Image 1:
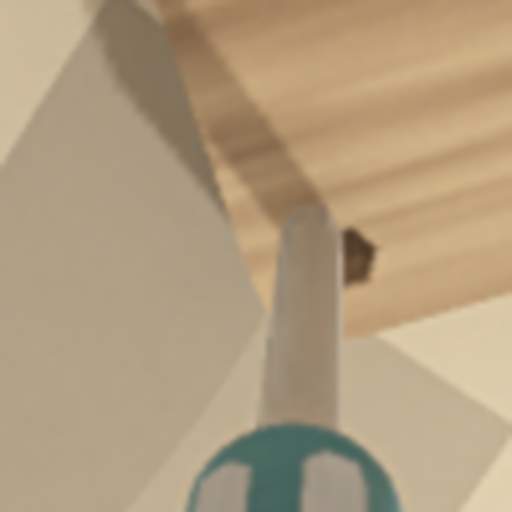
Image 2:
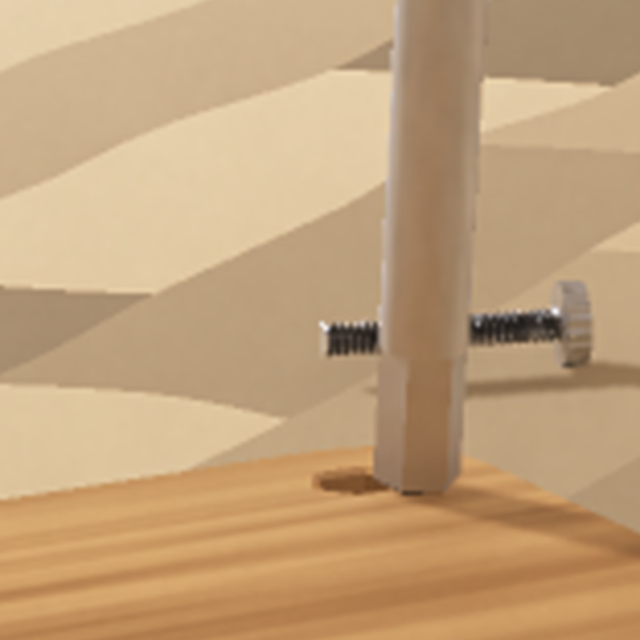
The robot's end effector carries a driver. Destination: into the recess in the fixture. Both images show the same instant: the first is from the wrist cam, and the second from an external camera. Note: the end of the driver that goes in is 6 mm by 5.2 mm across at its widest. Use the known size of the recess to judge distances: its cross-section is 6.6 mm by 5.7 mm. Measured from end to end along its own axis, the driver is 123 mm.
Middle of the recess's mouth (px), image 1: (344, 258)
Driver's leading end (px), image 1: (311, 230)
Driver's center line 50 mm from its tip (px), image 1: (302, 373)
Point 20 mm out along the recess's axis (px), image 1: (352, 340)
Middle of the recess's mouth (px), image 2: (360, 480)
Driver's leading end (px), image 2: (416, 481)
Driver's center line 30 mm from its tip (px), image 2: (438, 61)
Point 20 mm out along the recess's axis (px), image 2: (354, 193)
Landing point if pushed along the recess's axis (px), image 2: (416, 488)
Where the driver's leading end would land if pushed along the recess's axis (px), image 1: (311, 228)

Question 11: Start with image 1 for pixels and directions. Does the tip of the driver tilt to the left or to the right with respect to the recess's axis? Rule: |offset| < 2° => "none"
none

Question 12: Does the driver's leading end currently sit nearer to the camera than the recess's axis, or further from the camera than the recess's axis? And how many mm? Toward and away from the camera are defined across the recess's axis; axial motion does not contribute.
Nearer, 3.4 mm

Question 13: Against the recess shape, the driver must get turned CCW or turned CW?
CCW

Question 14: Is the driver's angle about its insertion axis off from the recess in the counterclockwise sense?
No.

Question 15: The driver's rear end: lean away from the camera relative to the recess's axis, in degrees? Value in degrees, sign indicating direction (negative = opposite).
-8.4

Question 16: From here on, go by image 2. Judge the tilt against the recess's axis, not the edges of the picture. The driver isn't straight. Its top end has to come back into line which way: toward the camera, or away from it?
away

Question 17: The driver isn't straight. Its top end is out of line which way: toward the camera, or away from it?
toward
